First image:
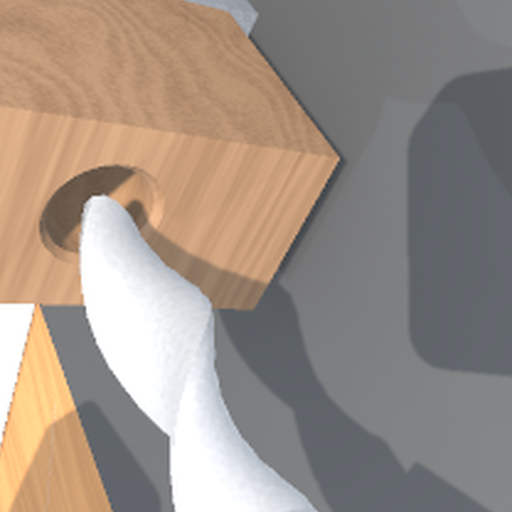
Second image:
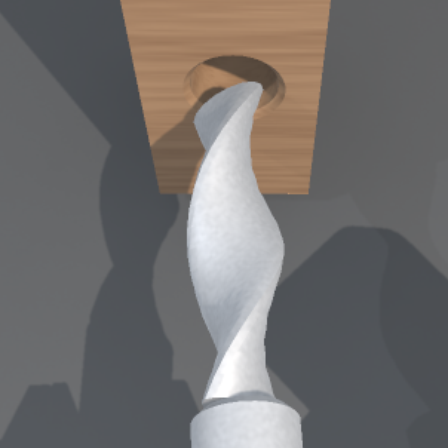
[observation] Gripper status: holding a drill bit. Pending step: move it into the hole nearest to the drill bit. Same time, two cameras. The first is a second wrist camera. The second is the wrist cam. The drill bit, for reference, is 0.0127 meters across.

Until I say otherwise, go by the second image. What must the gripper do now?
Swing the drill bit's tail end 3.0° left and 6.9° to the far side, pivoting on its leading end. Shift the drill bit 0.9 mm right and 0.8 mm to the near side. Then slide it straight in.
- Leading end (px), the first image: (113, 236)
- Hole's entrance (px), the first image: (103, 217)
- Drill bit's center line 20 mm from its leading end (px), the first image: (167, 349)
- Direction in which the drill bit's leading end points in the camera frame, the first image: [-0.42, -0.69, 0.59]
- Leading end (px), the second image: (227, 106)
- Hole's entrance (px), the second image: (234, 90)
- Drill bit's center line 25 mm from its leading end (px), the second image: (235, 247)
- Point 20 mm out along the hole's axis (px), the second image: (233, 209)
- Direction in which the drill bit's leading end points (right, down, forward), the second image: [-0.07, -0.87, 0.48]
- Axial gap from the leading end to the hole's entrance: 2.2 mm
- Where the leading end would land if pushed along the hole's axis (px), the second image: (227, 93)
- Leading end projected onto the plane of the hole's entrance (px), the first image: (106, 224)
